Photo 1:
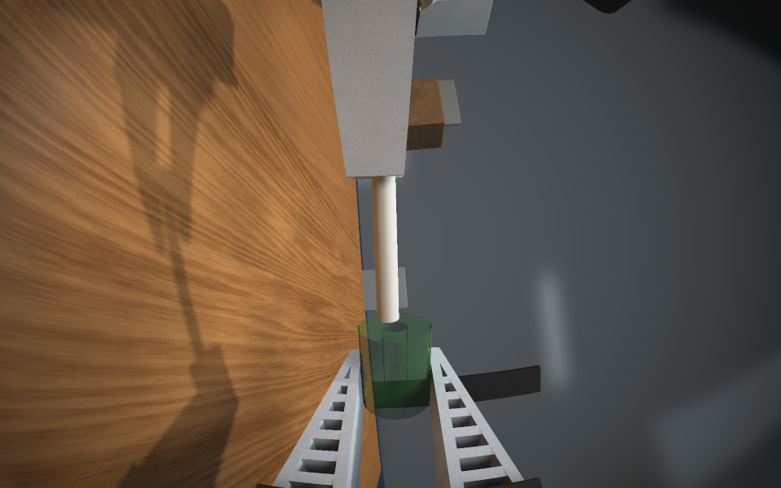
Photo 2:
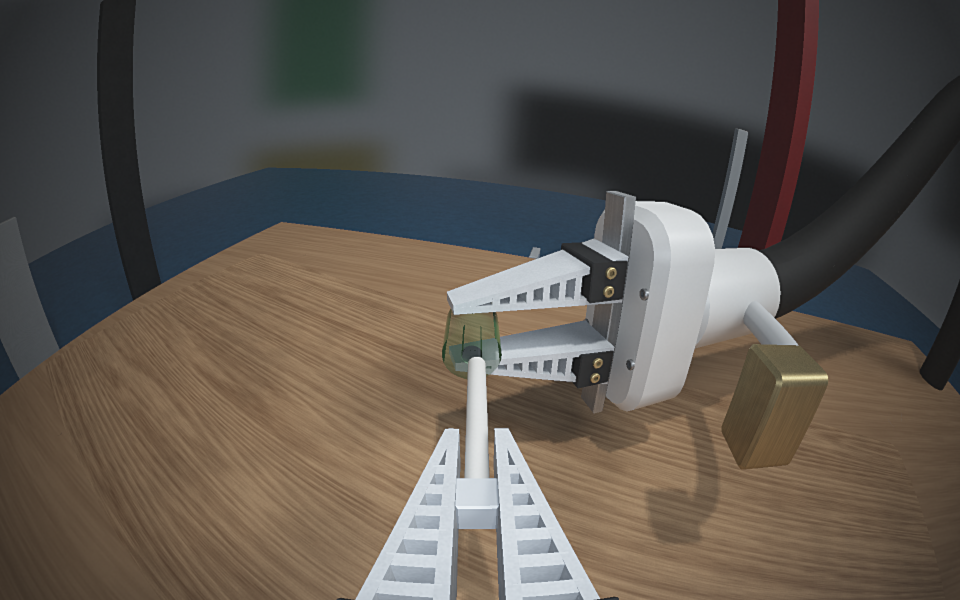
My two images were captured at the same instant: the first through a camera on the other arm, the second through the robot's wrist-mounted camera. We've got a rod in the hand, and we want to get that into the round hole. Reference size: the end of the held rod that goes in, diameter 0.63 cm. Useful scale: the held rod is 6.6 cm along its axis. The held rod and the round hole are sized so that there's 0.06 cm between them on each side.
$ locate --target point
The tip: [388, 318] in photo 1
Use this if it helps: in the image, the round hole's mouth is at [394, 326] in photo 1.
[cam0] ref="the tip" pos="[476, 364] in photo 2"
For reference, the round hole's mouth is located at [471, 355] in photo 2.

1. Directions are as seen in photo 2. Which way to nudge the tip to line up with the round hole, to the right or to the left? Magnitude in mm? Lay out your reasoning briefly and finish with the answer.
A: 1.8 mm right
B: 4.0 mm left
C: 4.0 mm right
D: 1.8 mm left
Tip at [476, 364], round hole at [471, 355]
Gap along the axis ≈ 3.2 mm
Pushed straight in, it lands at [476, 359]
Its miss has a component of 4.9 px to the right
Scale that way ≈ 2.74 px/mm
Offset = 4.9 / 2.74 = 1.8 mm
=> D
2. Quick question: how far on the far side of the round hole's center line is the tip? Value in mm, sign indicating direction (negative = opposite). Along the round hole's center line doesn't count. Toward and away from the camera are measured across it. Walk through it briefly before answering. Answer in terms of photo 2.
Photo 2: tip at [476, 364], round hole at [471, 355]
Photo 1: tip at [388, 318], round hole at [394, 326]
Let g be the gap along the axis, d the offset away from photo 2's camera, and s the offset to the right in photo 2
s ≈ 1.8 mm
In photo 2 it looks 3.3 mm out along the axis: 0.53 g + 0.85 d - 0.01 s = 3.3
In photo 1 it looks 2.2 mm out along the axis: 0.91 g - 0.41 s = 2.2
Solving: g = 3.2 mm, d = 1.9 mm
=> +1.9
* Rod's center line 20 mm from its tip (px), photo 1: [385, 250]
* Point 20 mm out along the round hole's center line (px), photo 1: [393, 260]
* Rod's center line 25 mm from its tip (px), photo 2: [476, 408]
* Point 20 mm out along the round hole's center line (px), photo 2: [471, 387]
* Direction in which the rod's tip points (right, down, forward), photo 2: [-0.01, -0.40, 0.91]
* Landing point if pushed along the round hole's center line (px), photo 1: [388, 328]
